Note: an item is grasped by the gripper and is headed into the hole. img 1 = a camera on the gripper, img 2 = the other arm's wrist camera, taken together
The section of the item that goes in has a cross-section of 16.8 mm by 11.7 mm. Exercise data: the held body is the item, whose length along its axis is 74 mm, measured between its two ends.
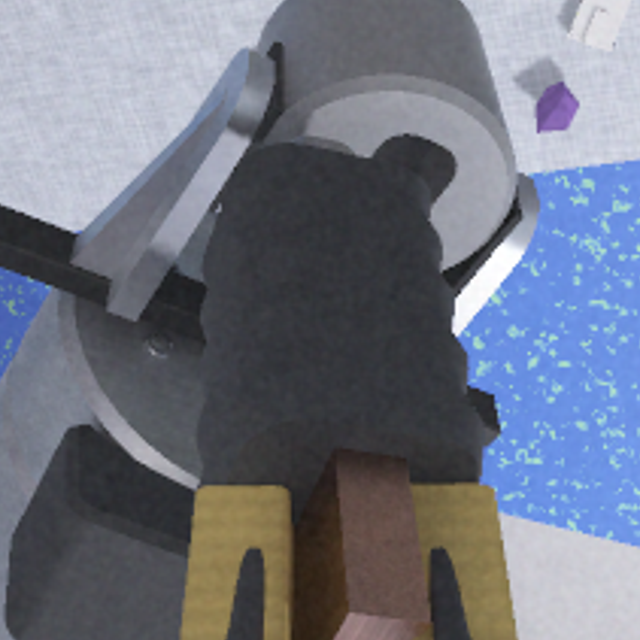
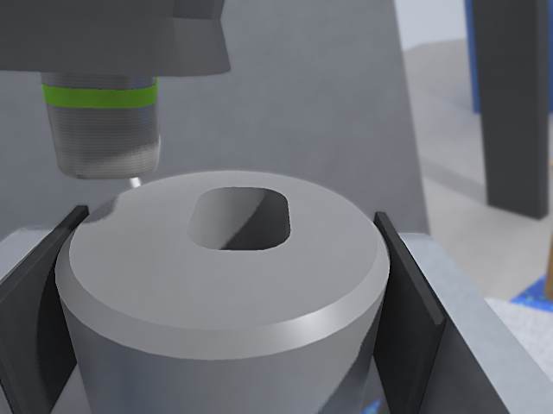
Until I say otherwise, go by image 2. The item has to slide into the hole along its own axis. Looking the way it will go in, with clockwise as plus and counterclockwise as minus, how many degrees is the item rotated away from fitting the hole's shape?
-12°
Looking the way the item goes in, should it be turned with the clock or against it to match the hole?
With it
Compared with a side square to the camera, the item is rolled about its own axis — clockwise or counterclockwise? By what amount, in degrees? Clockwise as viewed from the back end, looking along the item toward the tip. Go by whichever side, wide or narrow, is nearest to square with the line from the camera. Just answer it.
9° clockwise
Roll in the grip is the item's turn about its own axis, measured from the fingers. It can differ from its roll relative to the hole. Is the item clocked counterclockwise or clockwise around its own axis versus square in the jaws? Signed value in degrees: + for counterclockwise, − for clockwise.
-19
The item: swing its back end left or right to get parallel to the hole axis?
Left
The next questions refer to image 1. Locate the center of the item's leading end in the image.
[310, 179]
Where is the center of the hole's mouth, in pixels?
[400, 183]
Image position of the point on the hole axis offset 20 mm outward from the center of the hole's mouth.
[412, 270]
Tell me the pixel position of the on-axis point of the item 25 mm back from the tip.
[320, 300]
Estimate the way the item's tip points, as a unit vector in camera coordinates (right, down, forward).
[-0.05, -0.55, 0.84]
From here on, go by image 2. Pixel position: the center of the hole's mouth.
[241, 214]
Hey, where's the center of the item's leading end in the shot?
[115, 156]
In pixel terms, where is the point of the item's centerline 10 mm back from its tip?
[106, 79]
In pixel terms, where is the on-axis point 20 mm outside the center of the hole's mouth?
[240, 70]
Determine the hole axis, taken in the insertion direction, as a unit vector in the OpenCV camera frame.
[-0.04, 0.89, 0.45]
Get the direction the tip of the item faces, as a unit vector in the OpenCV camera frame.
[-0.07, 0.89, 0.44]
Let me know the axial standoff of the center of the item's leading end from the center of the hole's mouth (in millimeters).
8
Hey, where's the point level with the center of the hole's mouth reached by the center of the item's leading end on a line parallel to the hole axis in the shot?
[123, 212]
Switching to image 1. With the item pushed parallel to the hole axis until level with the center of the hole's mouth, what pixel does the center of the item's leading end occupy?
[309, 145]
